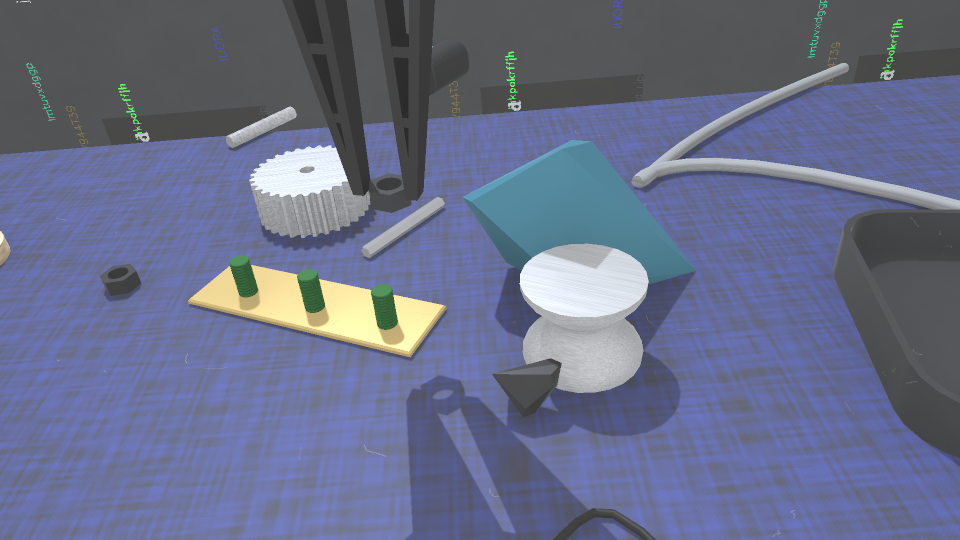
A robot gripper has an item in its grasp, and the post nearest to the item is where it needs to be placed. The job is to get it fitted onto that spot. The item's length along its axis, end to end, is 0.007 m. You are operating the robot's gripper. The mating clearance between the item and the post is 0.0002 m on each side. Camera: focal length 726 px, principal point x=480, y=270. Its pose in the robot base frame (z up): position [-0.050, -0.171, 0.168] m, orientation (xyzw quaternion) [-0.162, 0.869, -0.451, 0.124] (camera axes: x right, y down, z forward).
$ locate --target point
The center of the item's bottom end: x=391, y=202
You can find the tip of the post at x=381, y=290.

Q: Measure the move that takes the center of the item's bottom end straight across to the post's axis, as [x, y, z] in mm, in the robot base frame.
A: [8.8, 1.9, 0.0]
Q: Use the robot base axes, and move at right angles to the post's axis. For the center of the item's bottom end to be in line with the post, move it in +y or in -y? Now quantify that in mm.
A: 2 mm +y
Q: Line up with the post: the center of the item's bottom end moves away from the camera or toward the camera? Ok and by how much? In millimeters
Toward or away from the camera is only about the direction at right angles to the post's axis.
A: 3 mm away
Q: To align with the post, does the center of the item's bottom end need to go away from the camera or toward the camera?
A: Away
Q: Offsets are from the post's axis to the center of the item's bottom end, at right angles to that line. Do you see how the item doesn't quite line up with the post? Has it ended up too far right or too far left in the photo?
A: It's ended up too far right.
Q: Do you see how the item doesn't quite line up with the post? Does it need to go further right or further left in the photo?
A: It needs to go further left.
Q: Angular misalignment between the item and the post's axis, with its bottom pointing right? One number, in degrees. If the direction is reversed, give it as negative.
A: -1
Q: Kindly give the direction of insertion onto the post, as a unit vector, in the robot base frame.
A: [0.00, 0.00, -1.00]
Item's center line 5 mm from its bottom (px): x=389, y=188
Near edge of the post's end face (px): x=382, y=296
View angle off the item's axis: 61 degrees
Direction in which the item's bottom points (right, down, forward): [0.06, 0.81, 0.58]
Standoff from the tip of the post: 36 mm
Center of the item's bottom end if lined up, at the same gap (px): x=365, y=201
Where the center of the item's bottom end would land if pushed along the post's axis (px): x=405, y=291
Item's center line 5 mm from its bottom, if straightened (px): x=389, y=188
